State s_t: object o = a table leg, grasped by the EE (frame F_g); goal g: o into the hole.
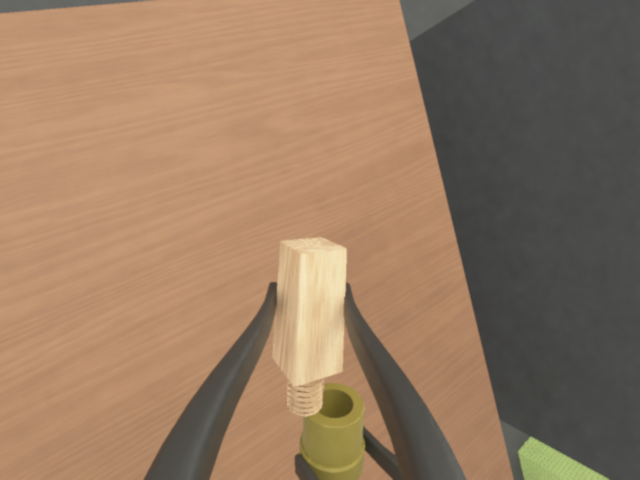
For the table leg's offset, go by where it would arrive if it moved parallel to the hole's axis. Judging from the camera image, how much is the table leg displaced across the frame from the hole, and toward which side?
12.8 mm toward the left
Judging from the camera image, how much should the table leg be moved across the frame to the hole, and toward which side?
12.8 mm toward the right
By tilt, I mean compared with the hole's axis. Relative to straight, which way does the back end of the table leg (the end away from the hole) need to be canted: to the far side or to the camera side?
Camera side
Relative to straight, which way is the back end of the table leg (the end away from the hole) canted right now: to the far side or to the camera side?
Far side
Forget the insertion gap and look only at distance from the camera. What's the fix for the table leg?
Move it away from the camera.
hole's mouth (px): (333,402)
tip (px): (304,404)
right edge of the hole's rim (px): (353,403)
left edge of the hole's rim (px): (314,402)
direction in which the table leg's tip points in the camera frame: [-0.06, 0.97, 0.24]
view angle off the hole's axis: 48°
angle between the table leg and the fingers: 93°
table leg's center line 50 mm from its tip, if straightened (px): (305,299)
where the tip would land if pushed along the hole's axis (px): (304,405)
